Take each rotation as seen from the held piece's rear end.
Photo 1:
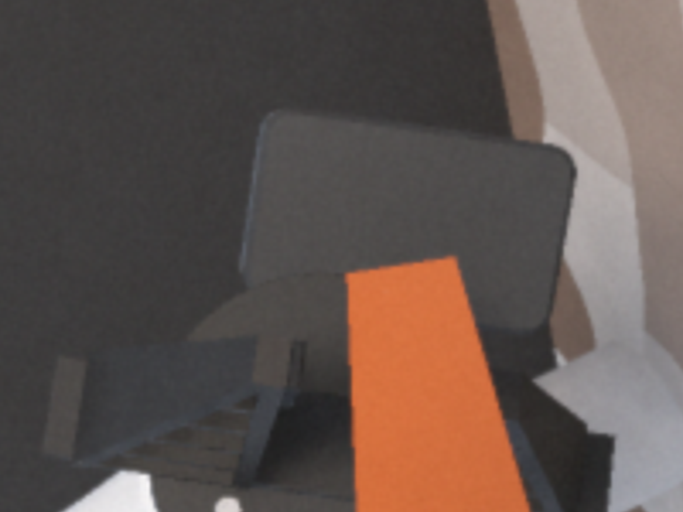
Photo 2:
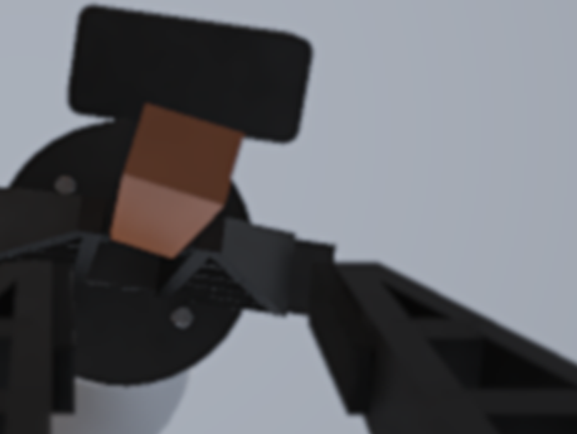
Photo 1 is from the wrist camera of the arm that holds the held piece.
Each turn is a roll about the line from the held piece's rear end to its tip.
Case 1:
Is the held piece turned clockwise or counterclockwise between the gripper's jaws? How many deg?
9° counterclockwise
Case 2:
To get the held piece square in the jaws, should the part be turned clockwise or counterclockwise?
clockwise
